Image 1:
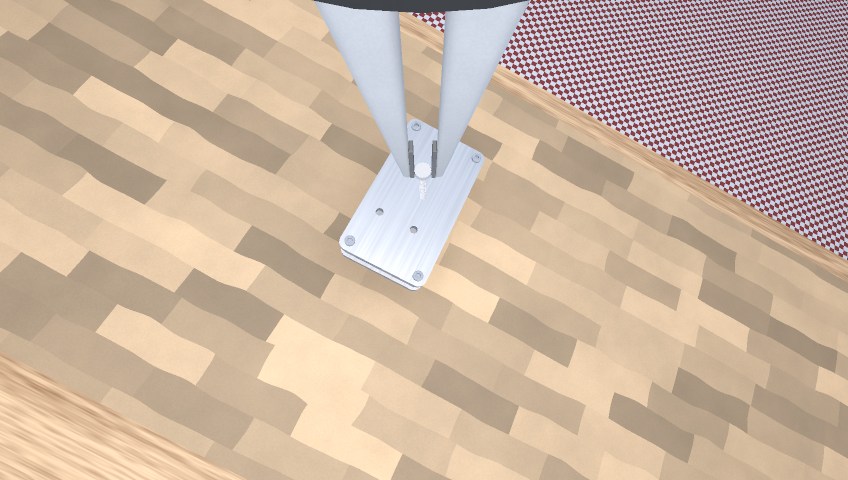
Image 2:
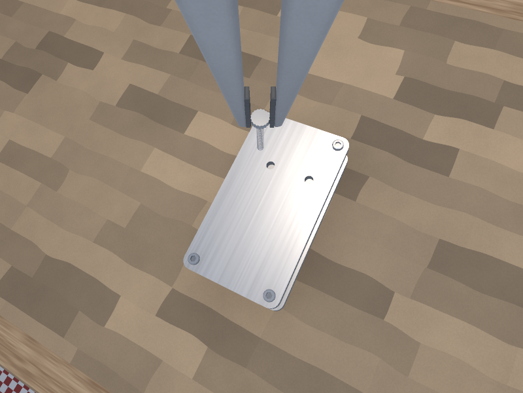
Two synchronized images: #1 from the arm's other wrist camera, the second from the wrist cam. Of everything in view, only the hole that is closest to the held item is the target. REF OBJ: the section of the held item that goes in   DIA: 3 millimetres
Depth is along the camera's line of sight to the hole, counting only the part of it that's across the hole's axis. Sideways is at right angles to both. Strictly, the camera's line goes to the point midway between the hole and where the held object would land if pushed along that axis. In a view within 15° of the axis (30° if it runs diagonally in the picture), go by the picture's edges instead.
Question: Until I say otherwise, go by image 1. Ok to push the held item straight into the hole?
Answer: No. Swing the held item's top 10° to the right, pivoting on its lower end. Shift the held item 2.8 mm to the right and 5.8 mm nearer to the camera. Then guide it straight in.
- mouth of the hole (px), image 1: (413, 229)
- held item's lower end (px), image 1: (422, 197)
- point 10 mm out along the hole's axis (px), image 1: (416, 224)
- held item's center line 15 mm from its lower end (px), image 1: (422, 183)
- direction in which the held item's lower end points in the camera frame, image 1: [0.00, 0.30, 0.95]
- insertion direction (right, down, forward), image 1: [-0.17, 0.26, 0.95]
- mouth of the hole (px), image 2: (270, 165)
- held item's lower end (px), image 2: (260, 147)
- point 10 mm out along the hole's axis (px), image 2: (267, 157)
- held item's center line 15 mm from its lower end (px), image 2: (260, 131)
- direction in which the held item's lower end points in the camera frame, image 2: [0.00, 0.30, 0.95]
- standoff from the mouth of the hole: 33.5 mm
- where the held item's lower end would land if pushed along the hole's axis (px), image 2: (271, 176)
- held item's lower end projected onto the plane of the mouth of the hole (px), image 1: (413, 218)
